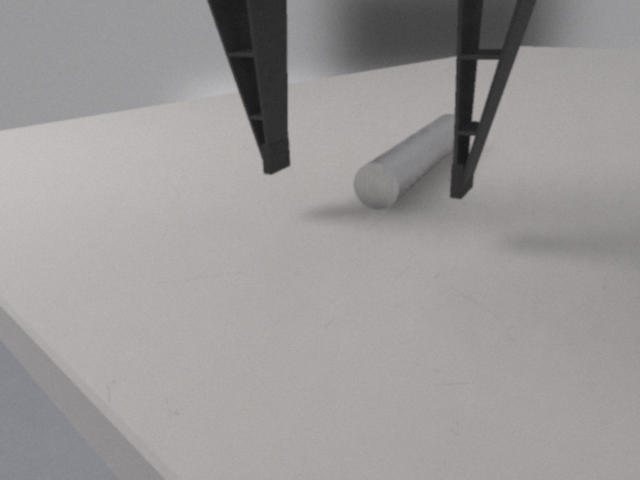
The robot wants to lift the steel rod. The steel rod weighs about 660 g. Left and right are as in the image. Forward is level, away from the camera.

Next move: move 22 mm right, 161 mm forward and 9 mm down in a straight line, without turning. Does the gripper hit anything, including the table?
Yes
